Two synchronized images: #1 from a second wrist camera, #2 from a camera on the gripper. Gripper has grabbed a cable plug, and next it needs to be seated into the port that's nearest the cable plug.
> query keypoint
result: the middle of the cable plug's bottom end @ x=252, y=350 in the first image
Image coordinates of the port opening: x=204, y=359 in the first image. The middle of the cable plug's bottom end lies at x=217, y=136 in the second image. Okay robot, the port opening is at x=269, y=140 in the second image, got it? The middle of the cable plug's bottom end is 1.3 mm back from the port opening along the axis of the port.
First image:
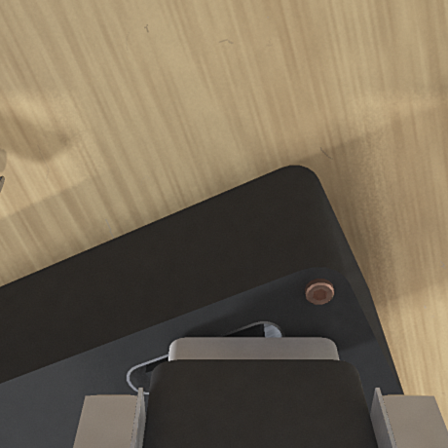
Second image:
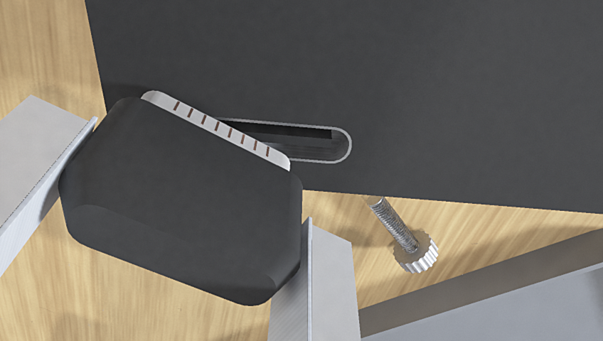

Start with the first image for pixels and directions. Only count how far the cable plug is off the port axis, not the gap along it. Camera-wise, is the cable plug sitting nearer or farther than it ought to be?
nearer
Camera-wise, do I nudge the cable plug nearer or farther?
farther
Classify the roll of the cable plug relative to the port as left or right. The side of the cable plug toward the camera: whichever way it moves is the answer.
right
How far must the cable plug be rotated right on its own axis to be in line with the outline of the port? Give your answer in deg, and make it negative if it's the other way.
-26
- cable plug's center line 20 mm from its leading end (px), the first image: x=258, y=438
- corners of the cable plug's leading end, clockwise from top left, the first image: x=169, y=336, x=337, y=336, x=333, y=363, x=170, y=363
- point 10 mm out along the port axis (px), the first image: x=203, y=399
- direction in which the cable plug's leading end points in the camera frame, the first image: [0.00, -0.53, 0.85]
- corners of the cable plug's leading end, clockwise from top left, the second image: x=147, y=84, x=295, y=159, x=278, y=181, x=135, y=112
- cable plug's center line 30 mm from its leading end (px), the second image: x=181, y=245
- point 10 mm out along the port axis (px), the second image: x=264, y=169
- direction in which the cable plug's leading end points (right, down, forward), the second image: [0.02, -0.59, 0.81]
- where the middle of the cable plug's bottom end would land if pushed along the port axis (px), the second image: x=219, y=133
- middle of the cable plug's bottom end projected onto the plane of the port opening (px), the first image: x=252, y=345
